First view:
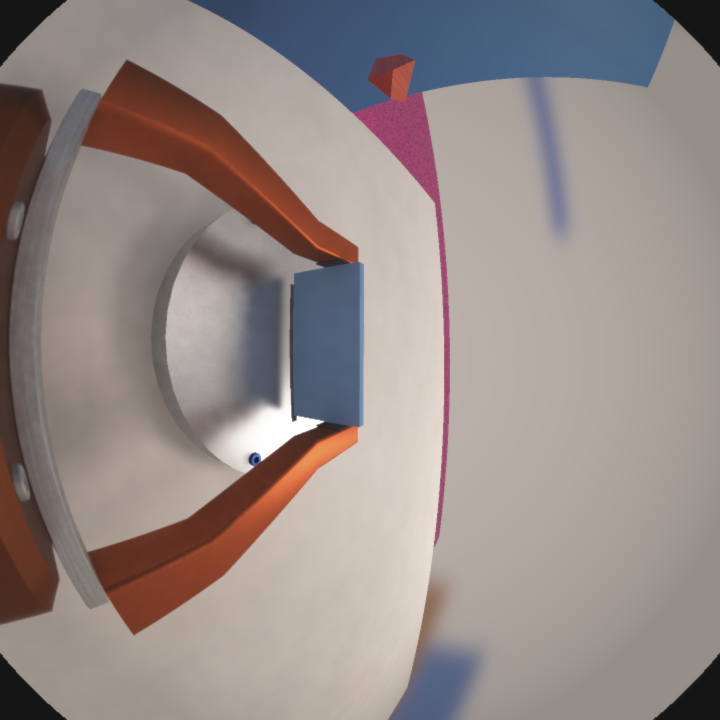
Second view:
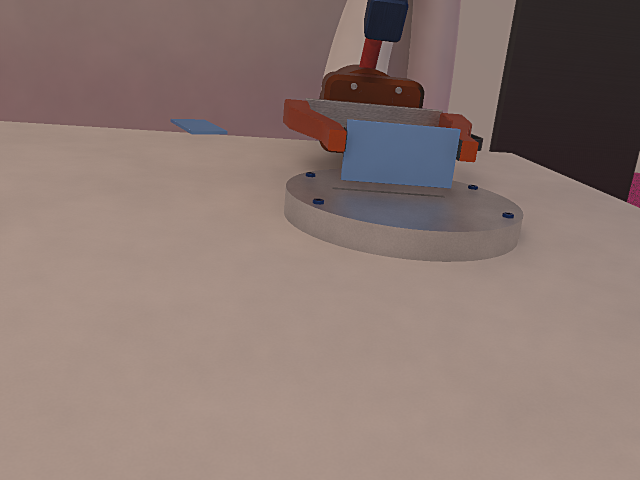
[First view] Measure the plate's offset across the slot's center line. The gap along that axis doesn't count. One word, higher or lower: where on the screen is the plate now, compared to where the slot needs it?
higher

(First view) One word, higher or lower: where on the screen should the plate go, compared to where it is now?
lower

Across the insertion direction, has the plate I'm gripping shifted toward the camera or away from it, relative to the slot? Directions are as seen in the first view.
It has shifted toward the camera.

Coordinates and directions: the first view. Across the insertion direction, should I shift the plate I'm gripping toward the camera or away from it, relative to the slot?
I should shift it away from the camera.
